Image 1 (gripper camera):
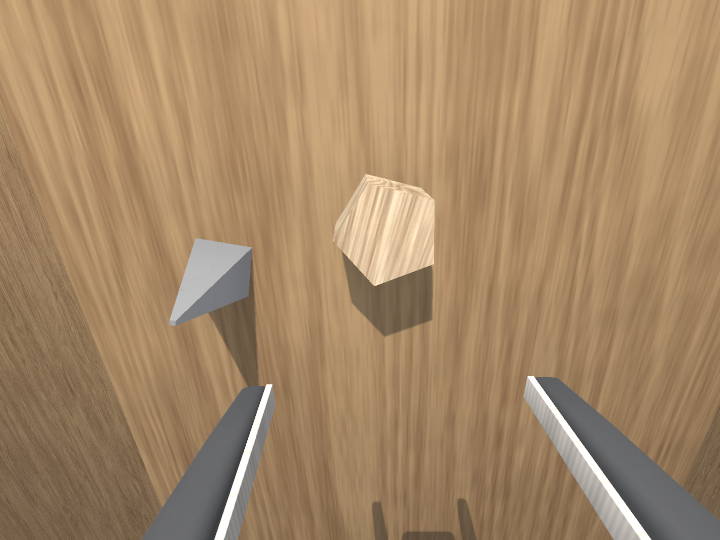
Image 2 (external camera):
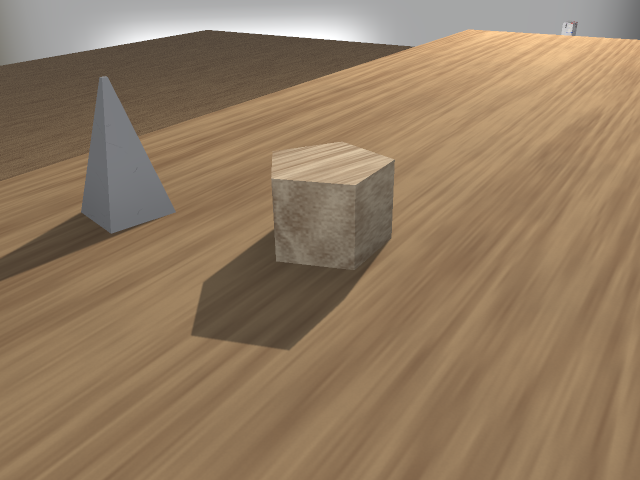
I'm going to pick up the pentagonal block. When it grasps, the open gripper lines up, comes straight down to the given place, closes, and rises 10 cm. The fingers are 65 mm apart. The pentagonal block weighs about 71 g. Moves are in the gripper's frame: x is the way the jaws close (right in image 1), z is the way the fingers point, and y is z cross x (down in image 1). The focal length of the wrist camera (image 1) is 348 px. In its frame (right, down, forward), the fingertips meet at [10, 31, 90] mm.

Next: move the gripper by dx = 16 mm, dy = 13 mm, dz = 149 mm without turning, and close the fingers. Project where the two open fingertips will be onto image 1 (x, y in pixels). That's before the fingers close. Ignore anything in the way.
[346, 250] and [443, 247]

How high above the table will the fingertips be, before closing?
23 mm

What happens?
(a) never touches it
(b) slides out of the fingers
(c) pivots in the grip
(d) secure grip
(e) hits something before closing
d
